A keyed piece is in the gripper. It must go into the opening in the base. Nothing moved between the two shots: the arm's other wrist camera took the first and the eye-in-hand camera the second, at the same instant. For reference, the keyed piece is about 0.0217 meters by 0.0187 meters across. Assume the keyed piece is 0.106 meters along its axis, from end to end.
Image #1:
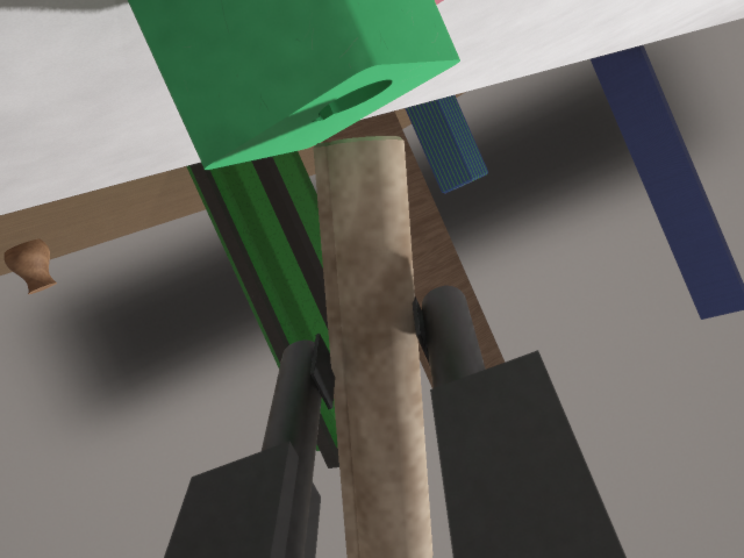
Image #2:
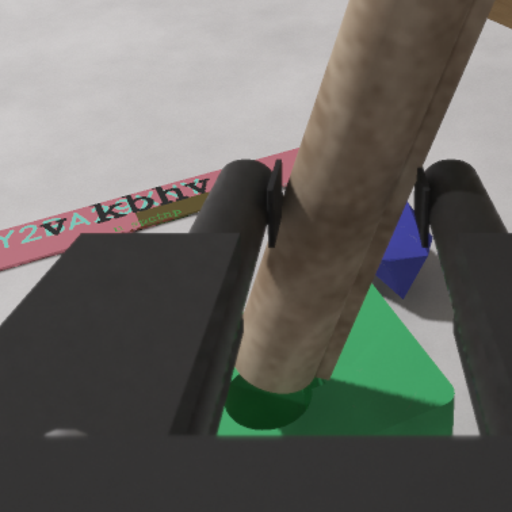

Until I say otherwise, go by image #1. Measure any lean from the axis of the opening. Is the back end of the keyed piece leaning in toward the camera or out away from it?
away
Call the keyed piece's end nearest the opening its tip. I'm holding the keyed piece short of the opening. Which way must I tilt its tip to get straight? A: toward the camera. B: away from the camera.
B
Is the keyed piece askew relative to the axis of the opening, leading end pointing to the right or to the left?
right
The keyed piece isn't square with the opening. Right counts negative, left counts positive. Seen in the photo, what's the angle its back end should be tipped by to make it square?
-20°
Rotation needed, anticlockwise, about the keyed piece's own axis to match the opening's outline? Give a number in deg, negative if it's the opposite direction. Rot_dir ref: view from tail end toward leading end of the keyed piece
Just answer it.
26
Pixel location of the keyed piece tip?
(365,139)
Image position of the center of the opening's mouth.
(355,98)
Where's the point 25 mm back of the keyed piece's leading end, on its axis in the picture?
(372,243)
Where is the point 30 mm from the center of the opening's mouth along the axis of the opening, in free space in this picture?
(406,213)
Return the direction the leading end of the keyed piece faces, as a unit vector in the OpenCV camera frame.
[-0.07, -0.99, -0.10]
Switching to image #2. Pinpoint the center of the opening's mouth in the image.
(268,395)
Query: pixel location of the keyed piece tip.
(273,362)
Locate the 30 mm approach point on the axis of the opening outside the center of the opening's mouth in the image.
(254,293)
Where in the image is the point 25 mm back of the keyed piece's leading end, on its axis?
(305,276)
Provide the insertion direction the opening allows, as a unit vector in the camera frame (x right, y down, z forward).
[0.04, 0.81, 0.58]
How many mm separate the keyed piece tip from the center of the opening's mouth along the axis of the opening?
9.8 mm
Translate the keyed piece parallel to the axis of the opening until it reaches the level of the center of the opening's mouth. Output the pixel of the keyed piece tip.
(277,394)
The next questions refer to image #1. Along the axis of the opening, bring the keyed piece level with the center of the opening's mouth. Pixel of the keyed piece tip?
(348,102)
